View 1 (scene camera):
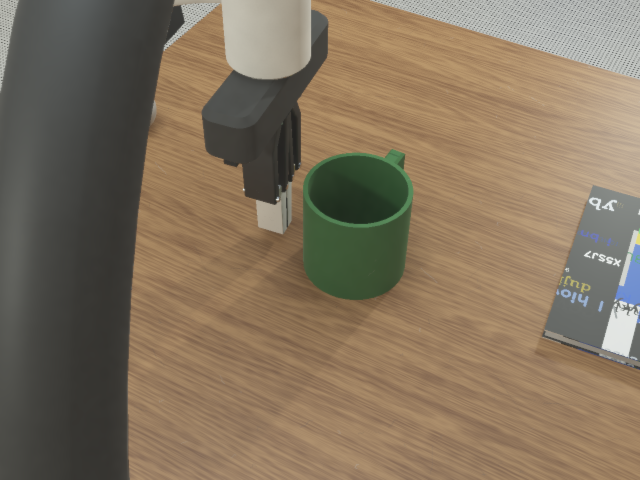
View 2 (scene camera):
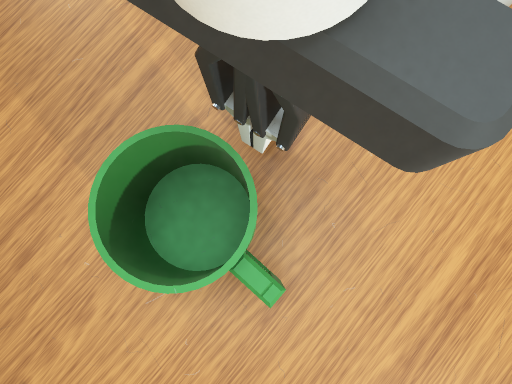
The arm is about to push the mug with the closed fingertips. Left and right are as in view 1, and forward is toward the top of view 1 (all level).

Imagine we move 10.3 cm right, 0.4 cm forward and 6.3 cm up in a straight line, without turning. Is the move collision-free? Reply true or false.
false
